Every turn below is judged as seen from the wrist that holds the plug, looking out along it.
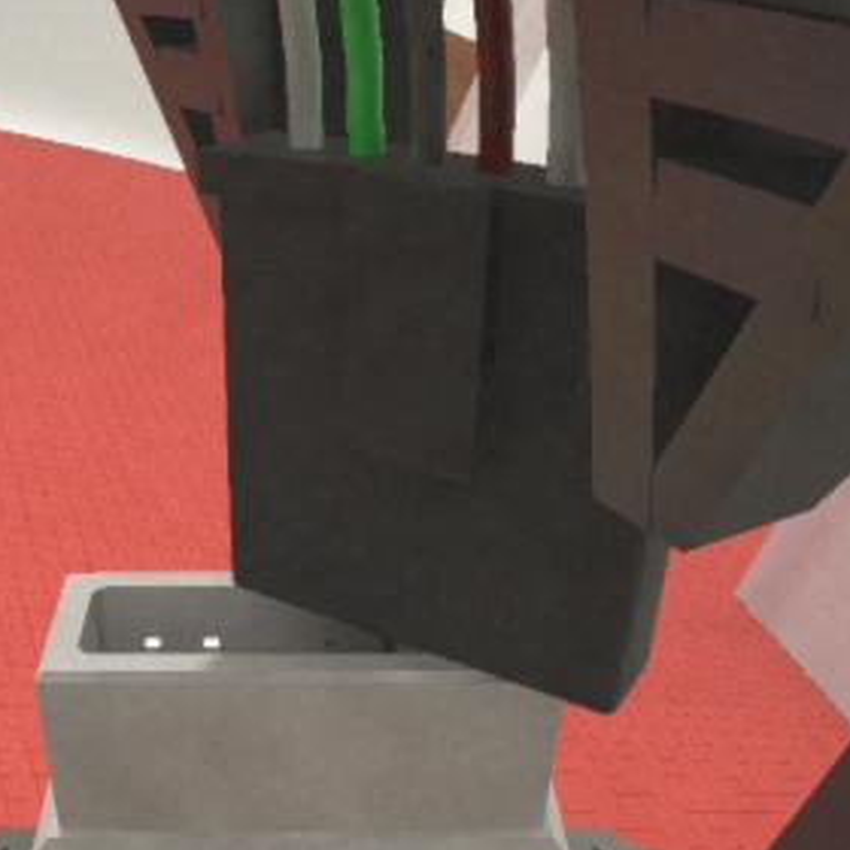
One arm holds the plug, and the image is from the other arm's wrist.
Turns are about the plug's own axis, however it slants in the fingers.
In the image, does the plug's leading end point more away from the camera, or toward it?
away

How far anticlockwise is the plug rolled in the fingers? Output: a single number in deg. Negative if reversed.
27.7
